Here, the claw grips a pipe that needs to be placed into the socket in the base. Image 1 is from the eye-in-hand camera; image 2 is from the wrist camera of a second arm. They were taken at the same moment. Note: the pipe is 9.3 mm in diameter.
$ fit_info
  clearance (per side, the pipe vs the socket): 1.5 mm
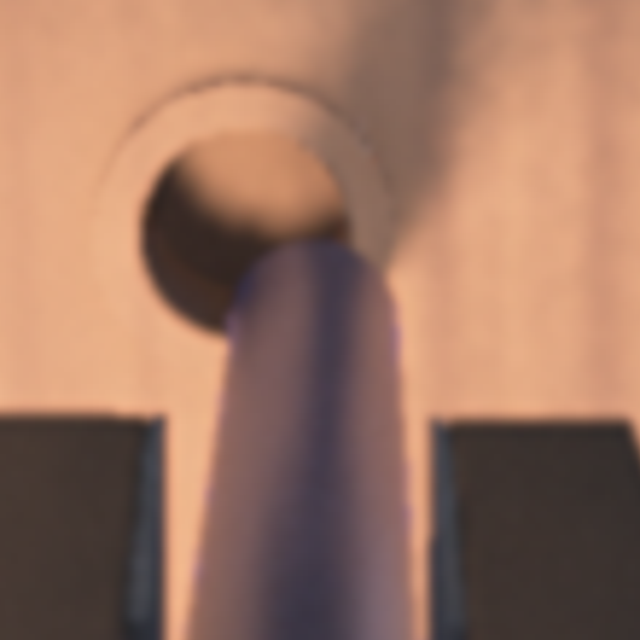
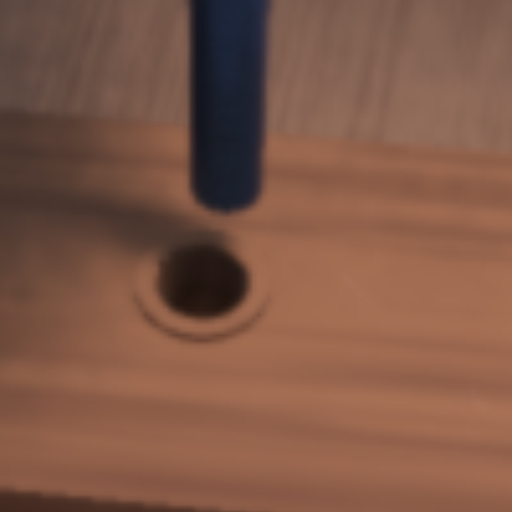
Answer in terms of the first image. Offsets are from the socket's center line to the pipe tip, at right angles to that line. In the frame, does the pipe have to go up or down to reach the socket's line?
It has to go up in the frame.
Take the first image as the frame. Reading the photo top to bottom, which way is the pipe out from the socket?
Toward the bottom
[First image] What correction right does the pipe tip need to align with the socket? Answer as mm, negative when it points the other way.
-4.2
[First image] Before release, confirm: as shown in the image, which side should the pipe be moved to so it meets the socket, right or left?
Left
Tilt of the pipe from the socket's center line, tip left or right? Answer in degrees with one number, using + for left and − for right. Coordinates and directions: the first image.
-1
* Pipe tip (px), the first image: (315, 323)
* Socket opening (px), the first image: (244, 236)
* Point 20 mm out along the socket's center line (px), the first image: (238, 295)
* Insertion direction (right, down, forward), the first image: [0.01, -0.28, 0.96]
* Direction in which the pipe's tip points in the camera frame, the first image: [0.02, -0.28, 0.96]
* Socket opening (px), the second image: (202, 280)
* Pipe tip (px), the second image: (226, 185)
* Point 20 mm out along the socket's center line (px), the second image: (202, 179)
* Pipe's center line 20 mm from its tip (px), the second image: (228, 74)
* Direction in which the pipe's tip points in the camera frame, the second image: [0.00, 0.56, 0.83]
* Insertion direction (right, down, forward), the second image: [0.00, 0.57, 0.82]
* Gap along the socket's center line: 14.6 mm
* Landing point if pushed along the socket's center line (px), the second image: (225, 258)
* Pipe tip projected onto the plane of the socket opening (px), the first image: (314, 278)
